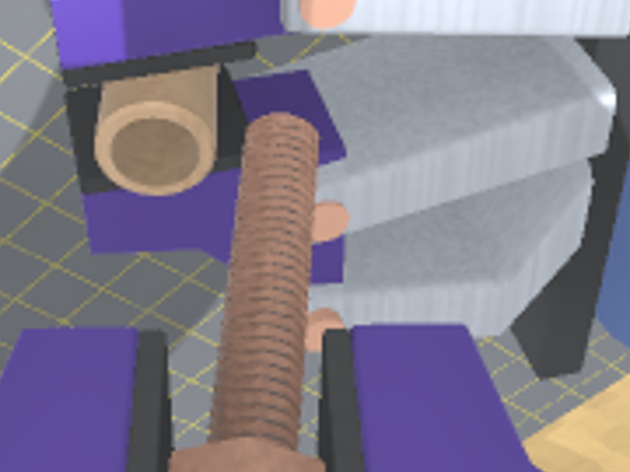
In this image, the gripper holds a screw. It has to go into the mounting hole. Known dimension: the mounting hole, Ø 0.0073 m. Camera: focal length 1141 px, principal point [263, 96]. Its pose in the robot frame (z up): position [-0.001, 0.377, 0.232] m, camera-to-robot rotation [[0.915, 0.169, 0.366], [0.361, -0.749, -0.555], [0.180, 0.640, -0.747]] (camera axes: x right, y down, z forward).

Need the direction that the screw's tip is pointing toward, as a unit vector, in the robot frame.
[0.20, 0.21, -0.96]
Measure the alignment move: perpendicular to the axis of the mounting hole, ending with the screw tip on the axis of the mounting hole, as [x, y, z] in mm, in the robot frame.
[-8.4, -6.4, -1.5]
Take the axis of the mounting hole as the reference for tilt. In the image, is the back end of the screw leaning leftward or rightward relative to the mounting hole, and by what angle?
Leftward, 5°
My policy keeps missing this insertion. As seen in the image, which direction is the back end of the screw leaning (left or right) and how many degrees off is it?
Left, 5 degrees
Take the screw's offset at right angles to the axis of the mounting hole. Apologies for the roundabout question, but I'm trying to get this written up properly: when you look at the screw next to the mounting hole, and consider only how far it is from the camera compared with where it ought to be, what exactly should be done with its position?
Move it farther from the camera
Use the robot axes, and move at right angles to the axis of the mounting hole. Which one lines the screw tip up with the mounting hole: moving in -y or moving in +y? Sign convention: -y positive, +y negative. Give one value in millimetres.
6.4
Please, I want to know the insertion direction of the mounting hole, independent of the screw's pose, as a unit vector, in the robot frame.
[0.17, 0.00, -0.98]
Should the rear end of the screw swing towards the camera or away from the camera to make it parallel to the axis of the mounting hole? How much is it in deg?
11° towards
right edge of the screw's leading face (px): [319, 139]
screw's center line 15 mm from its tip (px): [266, 300]
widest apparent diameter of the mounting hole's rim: 90 px
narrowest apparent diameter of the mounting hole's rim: 69 px
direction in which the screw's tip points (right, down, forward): [0.08, -0.74, 0.67]
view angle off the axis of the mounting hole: 40°
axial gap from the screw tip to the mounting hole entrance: 1.6 mm
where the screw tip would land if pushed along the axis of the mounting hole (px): [281, 123]
